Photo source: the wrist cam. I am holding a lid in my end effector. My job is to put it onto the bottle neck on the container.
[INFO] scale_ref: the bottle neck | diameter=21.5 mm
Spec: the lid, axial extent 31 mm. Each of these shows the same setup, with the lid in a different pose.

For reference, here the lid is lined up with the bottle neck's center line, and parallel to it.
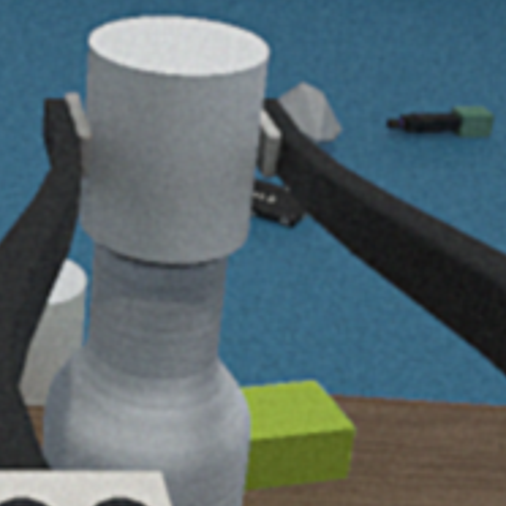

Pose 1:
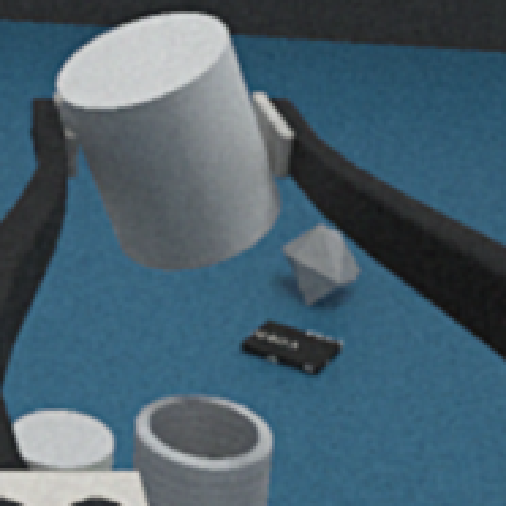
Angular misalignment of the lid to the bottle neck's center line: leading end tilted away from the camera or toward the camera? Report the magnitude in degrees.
away, 15°
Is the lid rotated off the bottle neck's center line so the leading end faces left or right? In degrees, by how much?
right, 19°

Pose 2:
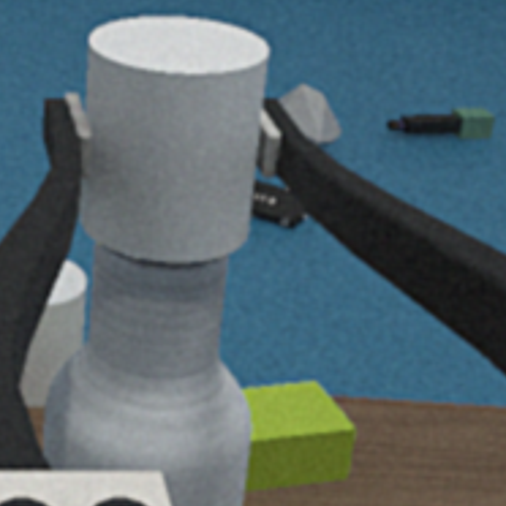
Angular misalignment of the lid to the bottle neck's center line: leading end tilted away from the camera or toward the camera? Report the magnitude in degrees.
0°
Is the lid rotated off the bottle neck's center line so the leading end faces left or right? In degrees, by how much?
0°

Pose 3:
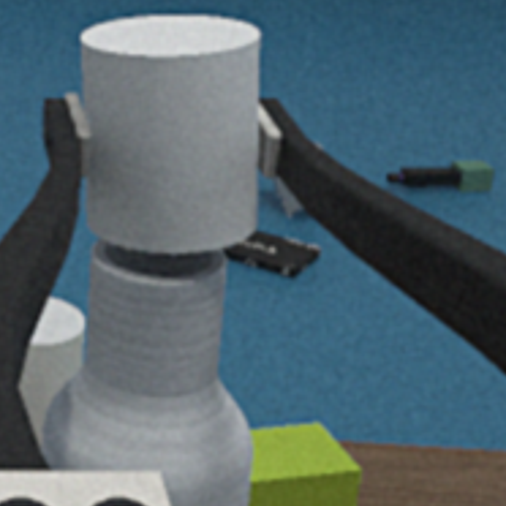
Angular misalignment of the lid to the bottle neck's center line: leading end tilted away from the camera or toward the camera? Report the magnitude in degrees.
toward, 1°
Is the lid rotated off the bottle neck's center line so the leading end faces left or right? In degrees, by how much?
right, 4°

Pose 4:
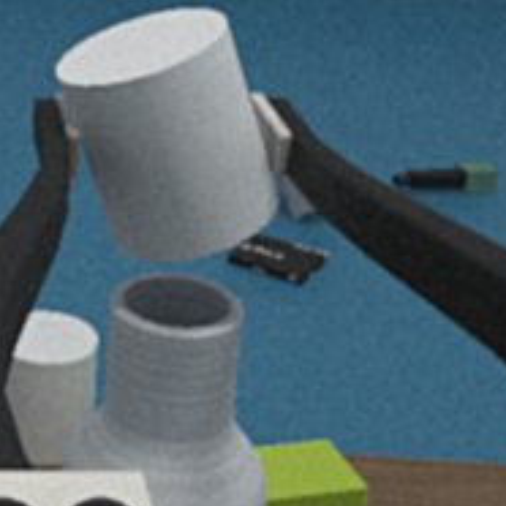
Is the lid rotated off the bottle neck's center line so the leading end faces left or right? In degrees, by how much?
right, 20°

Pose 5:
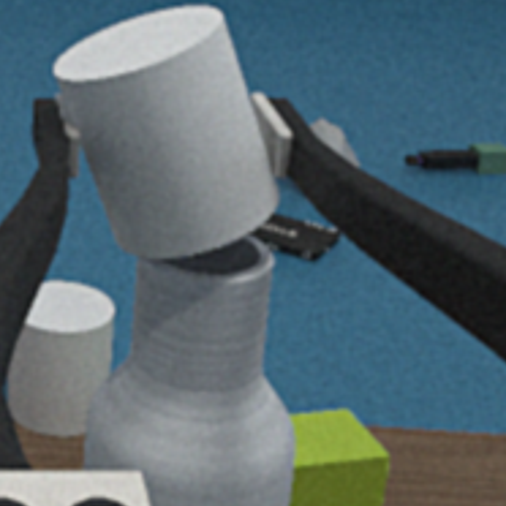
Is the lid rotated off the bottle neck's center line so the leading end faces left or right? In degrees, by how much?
right, 21°

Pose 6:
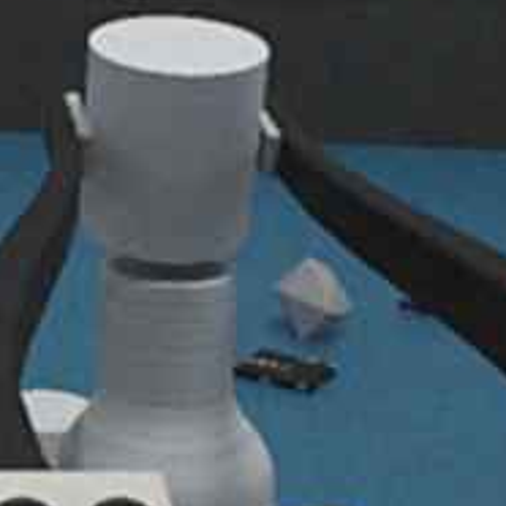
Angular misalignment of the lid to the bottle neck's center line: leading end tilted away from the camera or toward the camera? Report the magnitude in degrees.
away, 13°
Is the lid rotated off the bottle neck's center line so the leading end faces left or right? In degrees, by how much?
left, 3°

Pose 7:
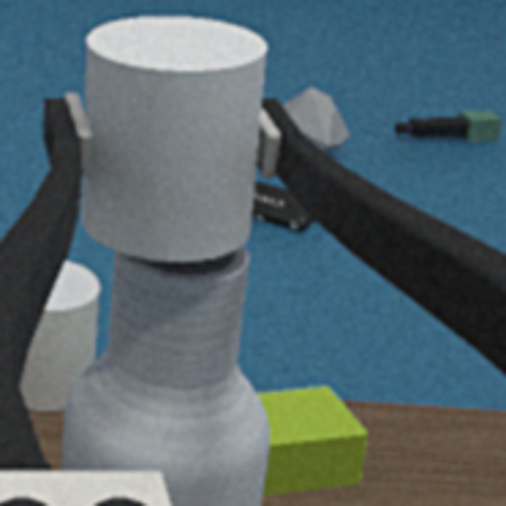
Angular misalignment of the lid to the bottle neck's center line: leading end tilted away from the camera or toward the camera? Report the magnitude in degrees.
toward, 1°
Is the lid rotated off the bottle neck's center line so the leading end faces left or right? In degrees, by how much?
right, 1°
